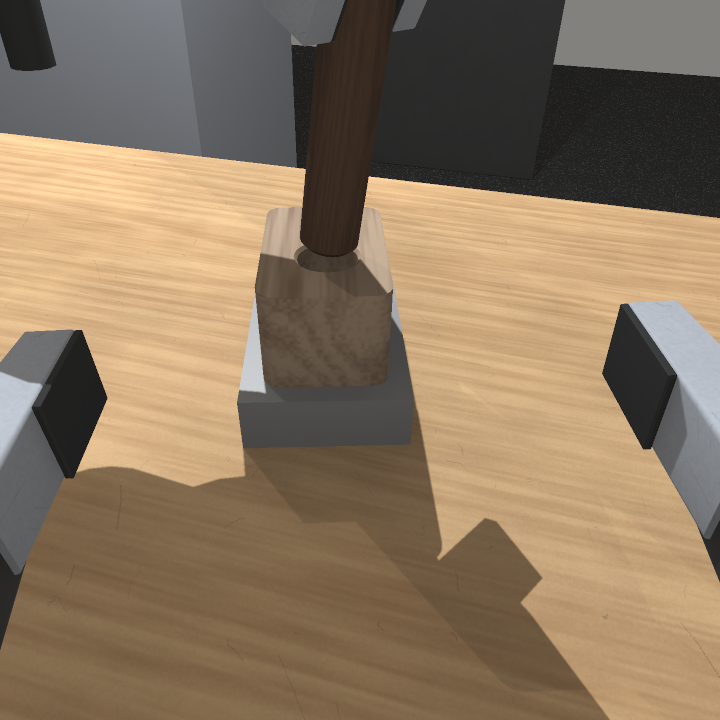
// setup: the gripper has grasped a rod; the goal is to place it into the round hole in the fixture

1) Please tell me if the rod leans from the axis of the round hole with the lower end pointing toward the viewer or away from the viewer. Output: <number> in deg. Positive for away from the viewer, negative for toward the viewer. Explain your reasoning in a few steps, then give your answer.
If it were straight, the rod would be seen about 63° from end-on
It's seen about 60° from end-on
Its tail end leans 63 - 60 = 3° toward the viewer, so its lower end points away from the viewer
So: 3

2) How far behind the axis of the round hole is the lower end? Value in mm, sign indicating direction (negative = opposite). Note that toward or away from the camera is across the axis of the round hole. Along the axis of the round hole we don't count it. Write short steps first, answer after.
Lower end at (328, 245), round hole at (327, 255)
Gap along the axis ≈ 3.5 mm
Pushed straight in, it lands at (328, 255)
Its miss has a component of 0.4 px away from the viewer
Scale that way ≈ 1.52 px/mm
Offset = 0.4 / 1.52 = 0.3 mm
So: 0.3

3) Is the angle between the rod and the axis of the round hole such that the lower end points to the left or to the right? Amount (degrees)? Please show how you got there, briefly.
Lower end at (328, 245)
50 mm back along its center line: (349, 72)
If it were straight, that would be at (325, 67)
The difference has a component of 23.7 px to the right
At about 3.94 px/mm, that's 23.7 / 3.94 = 6.0 mm
Its tail end leans asin(6.0 / 50) = 7° that way, so its lower end points to the left
So: Left, 7 deg
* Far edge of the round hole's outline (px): (327, 242)
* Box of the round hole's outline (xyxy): [297, 242, 357, 270]
